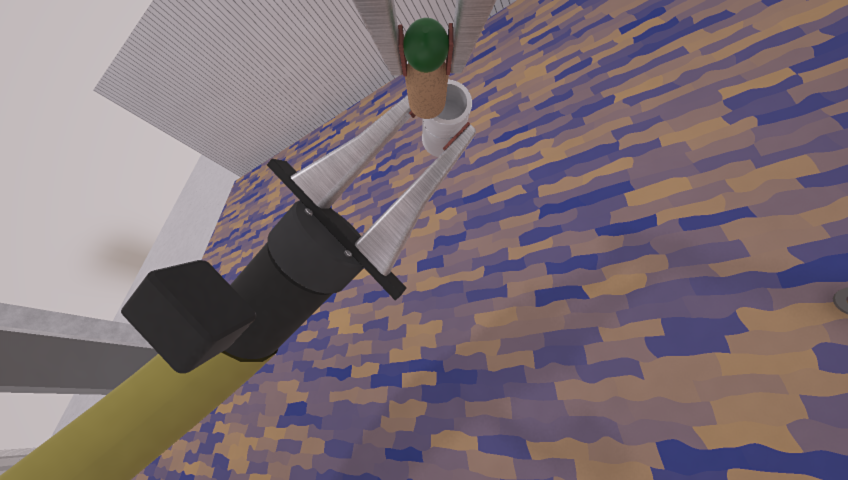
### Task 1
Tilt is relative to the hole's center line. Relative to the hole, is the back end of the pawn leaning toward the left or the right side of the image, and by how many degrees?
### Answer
Toward the left side, 1.7 degrees

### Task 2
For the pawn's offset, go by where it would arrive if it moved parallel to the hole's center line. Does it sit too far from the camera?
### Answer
No.

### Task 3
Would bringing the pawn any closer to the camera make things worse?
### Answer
Yes

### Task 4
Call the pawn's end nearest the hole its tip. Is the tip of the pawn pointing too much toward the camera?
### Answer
No

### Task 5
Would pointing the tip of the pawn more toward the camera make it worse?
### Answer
No

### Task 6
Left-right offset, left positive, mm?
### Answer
10.5 mm
